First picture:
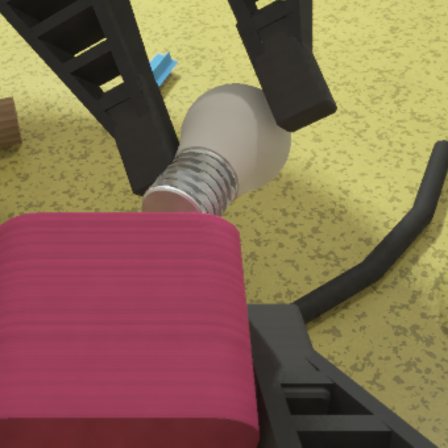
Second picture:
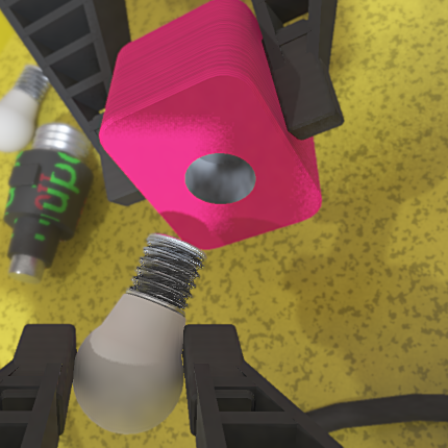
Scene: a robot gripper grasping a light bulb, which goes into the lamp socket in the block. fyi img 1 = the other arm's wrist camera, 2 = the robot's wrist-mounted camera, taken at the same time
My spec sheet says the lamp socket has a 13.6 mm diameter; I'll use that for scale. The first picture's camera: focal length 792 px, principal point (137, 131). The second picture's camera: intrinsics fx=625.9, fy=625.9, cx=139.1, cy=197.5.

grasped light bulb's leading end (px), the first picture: (172, 219)
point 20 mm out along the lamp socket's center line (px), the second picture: (217, 260)
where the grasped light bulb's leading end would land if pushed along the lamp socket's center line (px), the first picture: (175, 297)
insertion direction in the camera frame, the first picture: [0.00, 0.77, -0.64]
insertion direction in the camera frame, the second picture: [0.11, -0.71, 0.70]

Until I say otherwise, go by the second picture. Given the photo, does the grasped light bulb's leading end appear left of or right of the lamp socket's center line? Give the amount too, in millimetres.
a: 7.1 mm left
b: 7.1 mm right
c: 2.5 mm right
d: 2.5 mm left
a
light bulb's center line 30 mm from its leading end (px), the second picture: (116, 404)

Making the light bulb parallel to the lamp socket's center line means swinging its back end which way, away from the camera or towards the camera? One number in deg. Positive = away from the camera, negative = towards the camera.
-28

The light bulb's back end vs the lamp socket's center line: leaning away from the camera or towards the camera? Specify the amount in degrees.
away, 28°
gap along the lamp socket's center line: 13.3 mm
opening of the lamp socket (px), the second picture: (219, 179)

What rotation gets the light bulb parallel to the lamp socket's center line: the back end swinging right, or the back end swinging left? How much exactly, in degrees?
right, 17°

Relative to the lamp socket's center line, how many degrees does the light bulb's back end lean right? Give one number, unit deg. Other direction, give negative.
-17
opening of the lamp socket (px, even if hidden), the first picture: (116, 296)
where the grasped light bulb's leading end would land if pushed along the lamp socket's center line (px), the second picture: (182, 194)

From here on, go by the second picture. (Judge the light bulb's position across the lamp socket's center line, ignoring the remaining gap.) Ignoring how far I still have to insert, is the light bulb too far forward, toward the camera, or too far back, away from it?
It's too far back.
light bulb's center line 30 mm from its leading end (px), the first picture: (247, 123)
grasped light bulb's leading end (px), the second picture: (178, 245)
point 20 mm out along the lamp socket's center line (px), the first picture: (118, 183)

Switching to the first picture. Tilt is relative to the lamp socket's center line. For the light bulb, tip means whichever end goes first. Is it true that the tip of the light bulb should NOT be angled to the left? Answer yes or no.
yes
